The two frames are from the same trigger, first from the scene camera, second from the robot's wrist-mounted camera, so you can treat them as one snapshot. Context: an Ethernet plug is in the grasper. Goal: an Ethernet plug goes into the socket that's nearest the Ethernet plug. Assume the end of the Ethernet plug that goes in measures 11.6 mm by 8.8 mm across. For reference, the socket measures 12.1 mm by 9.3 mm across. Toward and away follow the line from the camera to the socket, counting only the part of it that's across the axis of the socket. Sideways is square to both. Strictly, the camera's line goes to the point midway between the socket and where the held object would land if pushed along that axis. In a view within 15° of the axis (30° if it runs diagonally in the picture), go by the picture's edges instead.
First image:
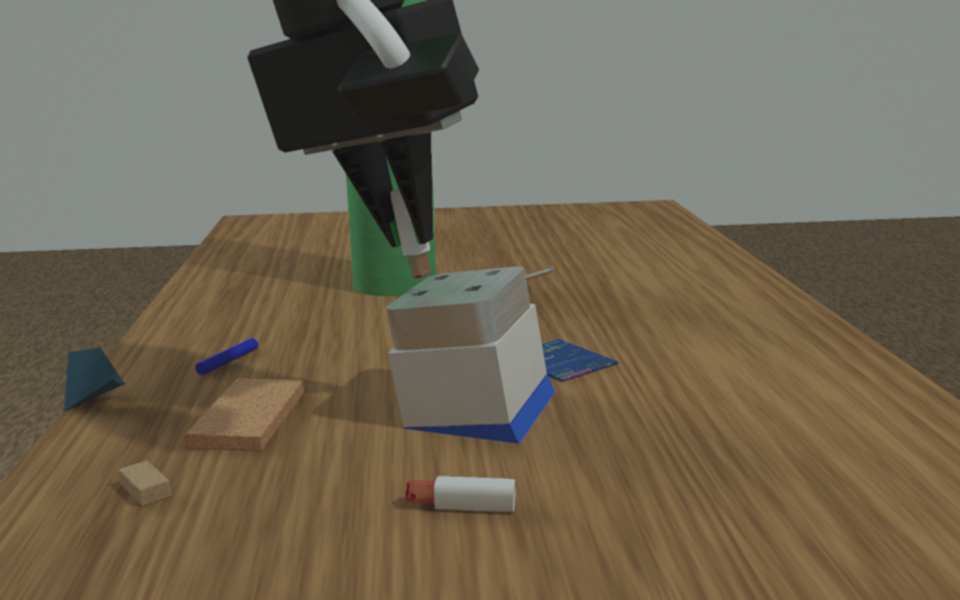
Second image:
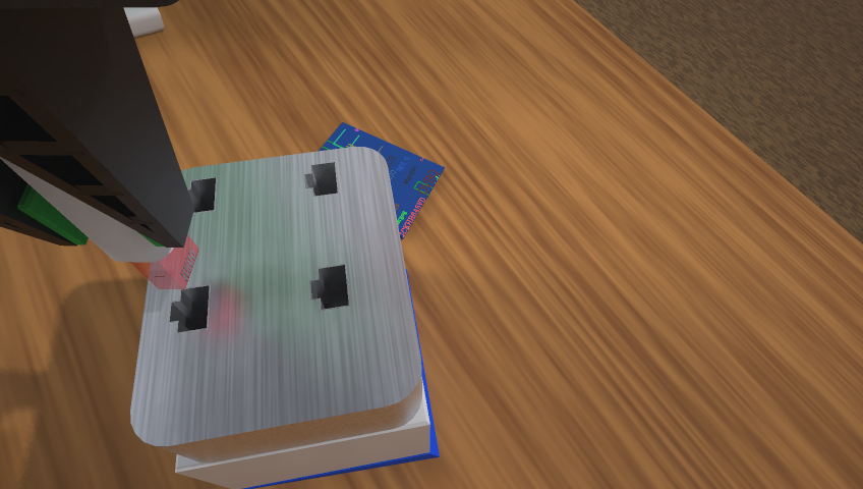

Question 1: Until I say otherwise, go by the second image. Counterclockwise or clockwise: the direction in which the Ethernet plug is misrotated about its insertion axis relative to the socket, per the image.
clockwise
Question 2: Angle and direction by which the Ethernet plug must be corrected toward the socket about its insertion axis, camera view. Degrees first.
12° counterclockwise
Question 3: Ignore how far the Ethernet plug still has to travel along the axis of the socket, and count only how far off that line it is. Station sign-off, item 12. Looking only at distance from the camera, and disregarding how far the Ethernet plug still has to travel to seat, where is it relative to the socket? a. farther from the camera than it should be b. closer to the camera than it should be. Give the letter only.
a
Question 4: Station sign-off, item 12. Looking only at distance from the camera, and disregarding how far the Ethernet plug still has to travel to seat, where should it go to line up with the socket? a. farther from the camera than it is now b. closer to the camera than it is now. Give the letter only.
b
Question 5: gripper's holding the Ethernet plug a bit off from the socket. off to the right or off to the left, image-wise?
to the right
